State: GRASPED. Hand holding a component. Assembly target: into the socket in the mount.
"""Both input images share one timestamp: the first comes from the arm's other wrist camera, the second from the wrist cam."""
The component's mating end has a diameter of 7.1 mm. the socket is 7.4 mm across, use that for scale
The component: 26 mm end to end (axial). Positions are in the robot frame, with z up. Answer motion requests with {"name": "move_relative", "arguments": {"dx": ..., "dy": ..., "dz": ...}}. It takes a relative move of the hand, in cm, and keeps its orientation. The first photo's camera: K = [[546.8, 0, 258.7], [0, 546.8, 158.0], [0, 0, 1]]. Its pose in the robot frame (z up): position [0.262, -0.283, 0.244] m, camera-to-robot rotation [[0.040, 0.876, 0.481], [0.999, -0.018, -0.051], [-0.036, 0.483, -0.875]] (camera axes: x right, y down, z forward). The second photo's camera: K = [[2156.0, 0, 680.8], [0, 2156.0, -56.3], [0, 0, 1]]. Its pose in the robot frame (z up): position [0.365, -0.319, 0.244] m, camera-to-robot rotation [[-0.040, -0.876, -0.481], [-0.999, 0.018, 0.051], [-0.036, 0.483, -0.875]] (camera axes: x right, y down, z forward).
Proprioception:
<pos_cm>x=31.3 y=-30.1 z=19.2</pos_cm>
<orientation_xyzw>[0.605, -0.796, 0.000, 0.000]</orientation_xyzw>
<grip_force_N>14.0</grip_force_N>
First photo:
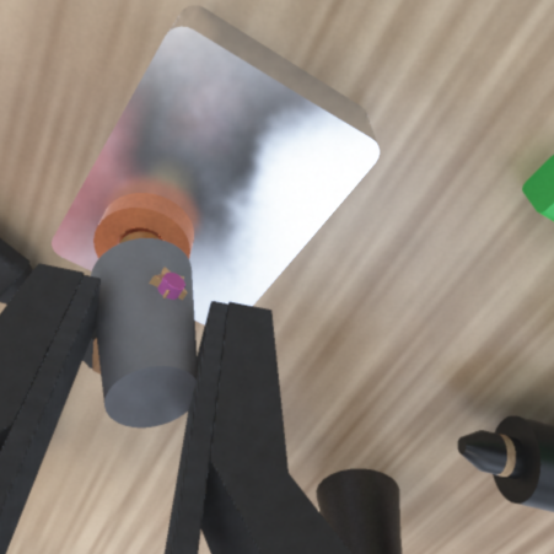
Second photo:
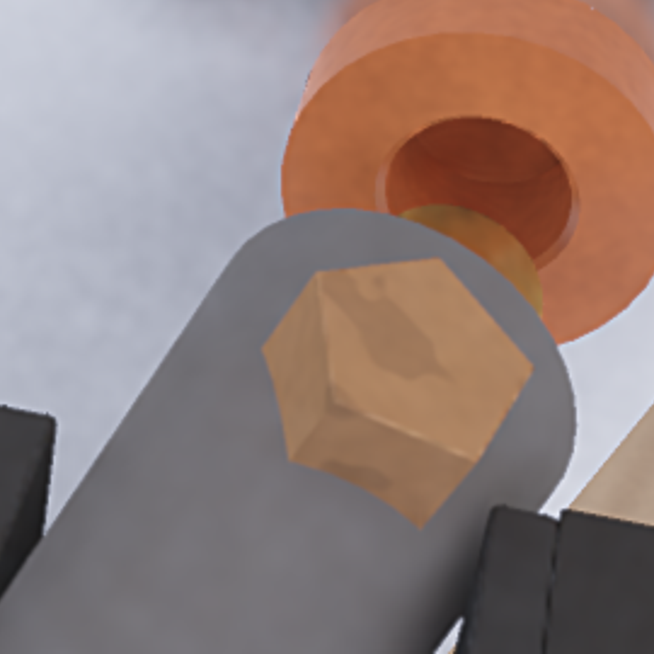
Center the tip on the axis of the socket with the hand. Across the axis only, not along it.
{"name": "move_relative", "arguments": {"dx": 0.2, "dy": 0.0, "dz": 0.0}}
